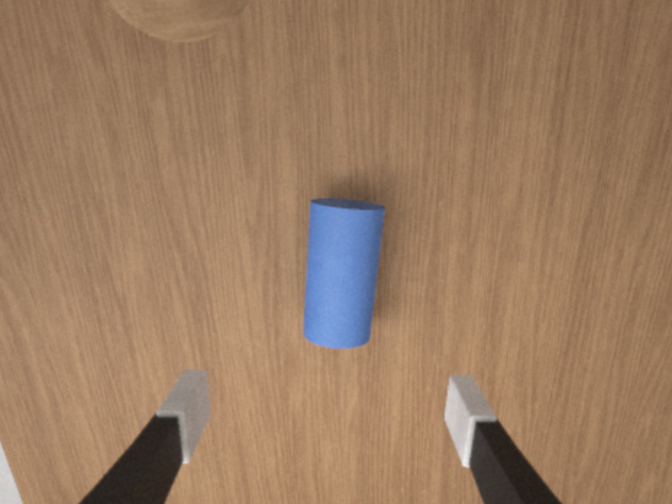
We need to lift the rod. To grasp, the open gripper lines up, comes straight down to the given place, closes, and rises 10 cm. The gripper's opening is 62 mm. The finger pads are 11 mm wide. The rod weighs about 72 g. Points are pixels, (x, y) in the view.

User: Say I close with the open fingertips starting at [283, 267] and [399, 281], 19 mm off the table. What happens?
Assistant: It's held firmly, and lifts cleanly.
